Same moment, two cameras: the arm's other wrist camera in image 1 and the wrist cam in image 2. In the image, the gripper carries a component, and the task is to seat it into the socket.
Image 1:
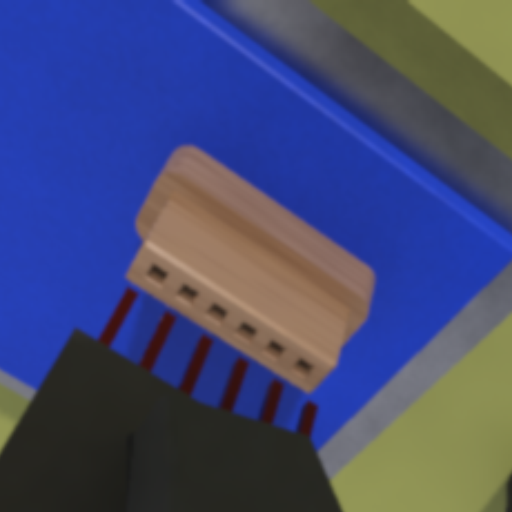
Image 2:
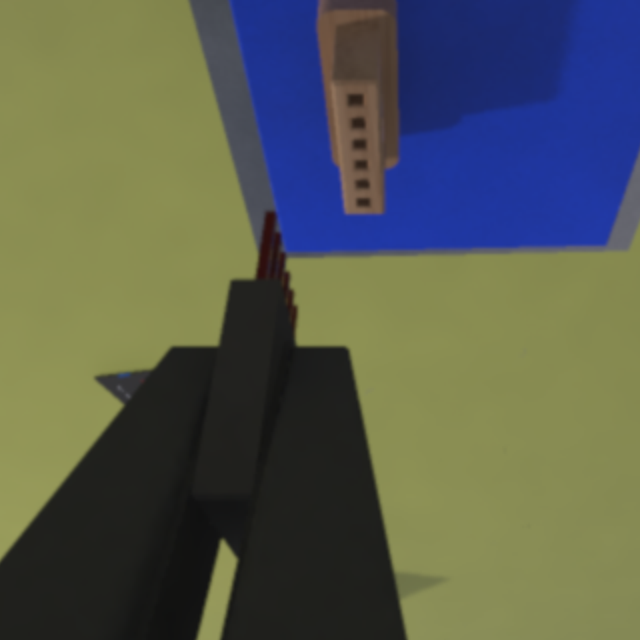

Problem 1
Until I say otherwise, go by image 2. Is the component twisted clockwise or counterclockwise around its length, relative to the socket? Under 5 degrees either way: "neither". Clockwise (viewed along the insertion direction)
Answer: neither

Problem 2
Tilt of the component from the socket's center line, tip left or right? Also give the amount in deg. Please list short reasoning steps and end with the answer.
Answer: Tip at (283, 264)
20 mm back along its center line: (260, 443)
If it were straight, that would be at (266, 442)
The difference has a component of 5.7 px left
At about 11.06 px/mm, that's 5.7 / 11.06 = 0.5 mm
Its tail end leans asin(0.5 / 20) = 1° that way, so its tip points right
Final answer: right, 1 degree

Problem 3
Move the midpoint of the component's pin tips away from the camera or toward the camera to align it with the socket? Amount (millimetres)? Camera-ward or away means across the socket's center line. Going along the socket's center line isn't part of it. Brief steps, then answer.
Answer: Image 2: tip at (283, 264), socket at (360, 155)
Image 1: tip at (223, 352), socket at (231, 323)
Let g be the gap along the axis, d the offset away from image 2's camera, and s the offset to the right in image 2
s ≈ -8.0 mm
In image 2 it looks 12.0 mm out along the axis: 0.72 g + 0.69 d + 0.04 s = 12.0
In image 1 it looks 0.3 mm across the axis (right is positive): -0.95 d - 0.32 s = 0.3
Solving: g = 14.8 mm, d = 2.4 mm
Final answer: toward, 2.4 mm

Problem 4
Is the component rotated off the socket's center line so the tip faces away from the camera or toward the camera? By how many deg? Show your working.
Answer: If it were straight, the component would be seen about 55° from end-on
It's seen about 55° from end-on
Its tail end leans 55 - 55 = 0°
Final answer: 0 degrees

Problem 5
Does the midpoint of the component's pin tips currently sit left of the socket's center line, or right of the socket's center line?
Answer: left

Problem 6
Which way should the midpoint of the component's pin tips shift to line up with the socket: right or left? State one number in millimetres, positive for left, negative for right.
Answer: -8.0
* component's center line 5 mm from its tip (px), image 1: (209, 389)
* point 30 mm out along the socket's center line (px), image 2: (355, 386)
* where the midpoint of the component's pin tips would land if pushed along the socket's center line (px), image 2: (293, 165)
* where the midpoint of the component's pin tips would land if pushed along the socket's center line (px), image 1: (260, 257)
